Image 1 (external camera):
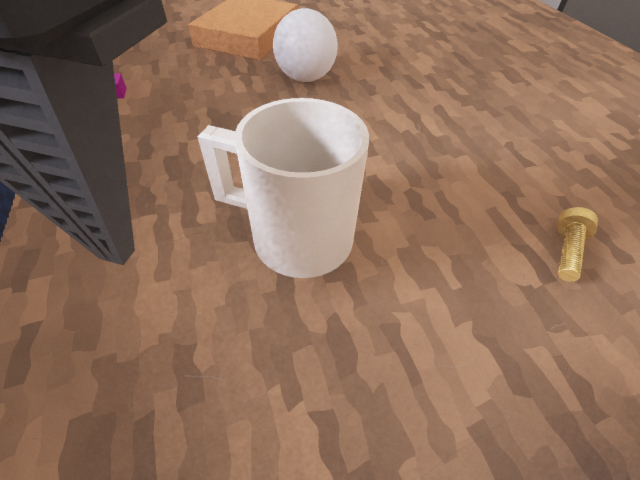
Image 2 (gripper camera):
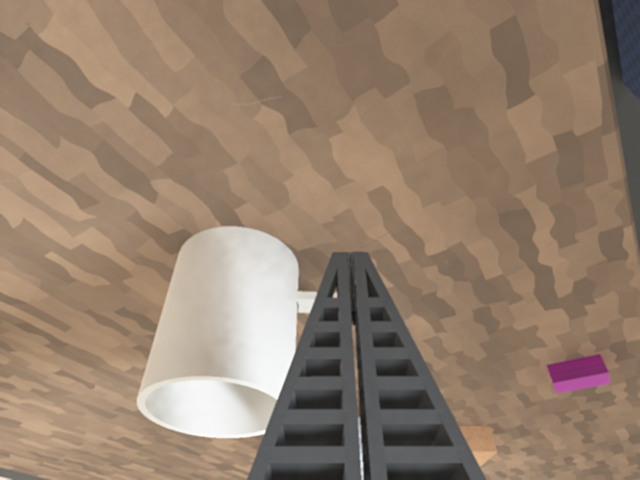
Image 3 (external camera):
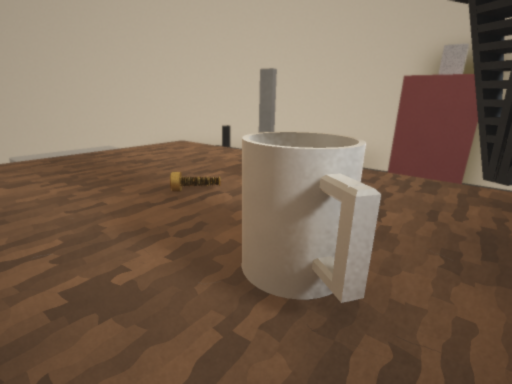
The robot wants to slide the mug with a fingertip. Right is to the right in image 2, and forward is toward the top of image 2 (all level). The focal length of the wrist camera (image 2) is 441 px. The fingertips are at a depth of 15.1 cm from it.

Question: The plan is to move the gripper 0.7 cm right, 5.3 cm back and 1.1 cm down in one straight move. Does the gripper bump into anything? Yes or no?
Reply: No

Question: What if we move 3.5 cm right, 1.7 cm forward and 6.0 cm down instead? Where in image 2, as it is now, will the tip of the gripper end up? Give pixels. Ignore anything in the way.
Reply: (430, 120)

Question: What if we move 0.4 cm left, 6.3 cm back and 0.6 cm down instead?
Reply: (332, 338)
